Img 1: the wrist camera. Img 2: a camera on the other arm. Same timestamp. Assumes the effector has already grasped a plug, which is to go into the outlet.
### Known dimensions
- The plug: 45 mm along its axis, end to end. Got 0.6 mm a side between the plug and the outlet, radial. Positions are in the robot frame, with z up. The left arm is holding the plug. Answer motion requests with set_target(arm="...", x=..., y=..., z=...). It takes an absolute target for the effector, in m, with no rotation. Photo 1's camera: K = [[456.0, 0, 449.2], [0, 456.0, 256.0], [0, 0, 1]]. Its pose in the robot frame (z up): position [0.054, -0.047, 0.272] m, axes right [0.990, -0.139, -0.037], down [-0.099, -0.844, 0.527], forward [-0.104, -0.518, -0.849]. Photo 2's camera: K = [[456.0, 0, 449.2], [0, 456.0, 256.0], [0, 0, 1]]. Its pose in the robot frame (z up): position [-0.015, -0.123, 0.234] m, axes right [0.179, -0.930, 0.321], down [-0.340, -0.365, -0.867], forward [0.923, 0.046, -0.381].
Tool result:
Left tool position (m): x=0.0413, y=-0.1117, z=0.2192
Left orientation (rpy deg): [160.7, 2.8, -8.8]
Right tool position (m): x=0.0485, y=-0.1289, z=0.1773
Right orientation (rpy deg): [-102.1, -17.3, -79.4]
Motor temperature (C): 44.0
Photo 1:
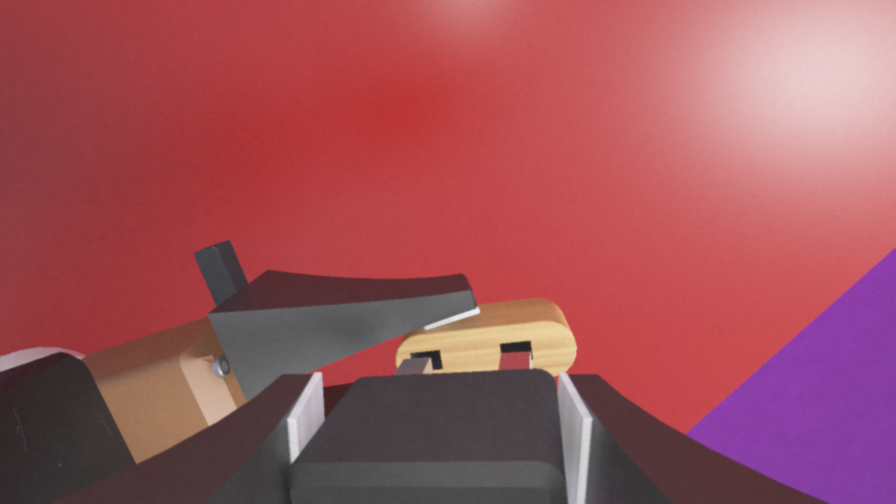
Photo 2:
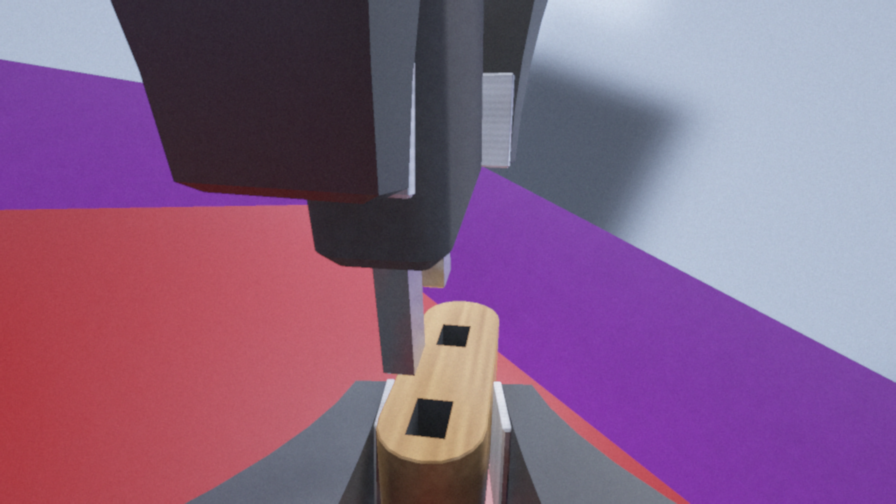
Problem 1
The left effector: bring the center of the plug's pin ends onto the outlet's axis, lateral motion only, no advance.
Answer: set_target(arm="left", x=0.0416, y=-0.1147, z=0.2202)
